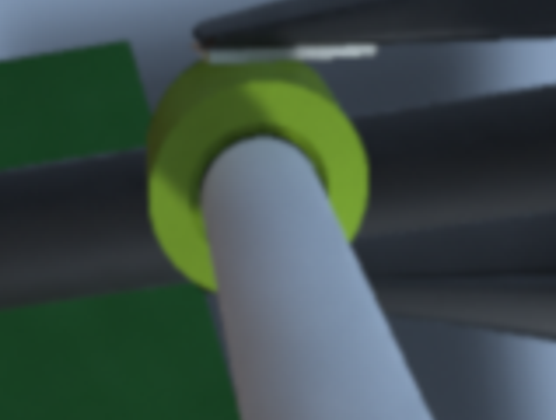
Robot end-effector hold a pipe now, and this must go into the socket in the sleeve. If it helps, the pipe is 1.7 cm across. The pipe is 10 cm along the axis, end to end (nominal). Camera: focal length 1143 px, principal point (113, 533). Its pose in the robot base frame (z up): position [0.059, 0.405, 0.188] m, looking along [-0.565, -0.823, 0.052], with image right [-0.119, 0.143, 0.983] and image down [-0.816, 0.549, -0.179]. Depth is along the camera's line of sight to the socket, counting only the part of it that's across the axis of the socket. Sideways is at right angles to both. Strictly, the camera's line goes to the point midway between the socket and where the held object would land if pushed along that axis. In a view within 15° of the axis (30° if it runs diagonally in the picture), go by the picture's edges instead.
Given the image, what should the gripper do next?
It's lined up and straight, so guide it straight in.
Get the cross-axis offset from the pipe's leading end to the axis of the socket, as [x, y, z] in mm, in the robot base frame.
[-0.1, 0.0, 0.0]
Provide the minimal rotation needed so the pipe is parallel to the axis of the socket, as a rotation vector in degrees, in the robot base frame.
[0, 0, 0]
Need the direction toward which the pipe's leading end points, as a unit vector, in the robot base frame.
[0.00, -0.99, 0.14]
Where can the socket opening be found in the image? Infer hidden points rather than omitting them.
(258, 195)
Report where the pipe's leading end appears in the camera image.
(259, 197)
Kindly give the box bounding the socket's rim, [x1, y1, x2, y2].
[199, 135, 317, 251]
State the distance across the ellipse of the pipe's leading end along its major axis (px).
120 px
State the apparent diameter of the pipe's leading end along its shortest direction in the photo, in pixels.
111 px
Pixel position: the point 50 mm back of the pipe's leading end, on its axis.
(307, 346)
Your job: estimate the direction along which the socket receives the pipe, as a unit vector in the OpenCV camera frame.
[0.00, -0.57, 0.82]
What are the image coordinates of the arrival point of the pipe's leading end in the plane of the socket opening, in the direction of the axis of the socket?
(258, 194)
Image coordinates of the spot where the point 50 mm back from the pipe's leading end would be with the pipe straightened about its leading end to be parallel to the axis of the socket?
(306, 347)
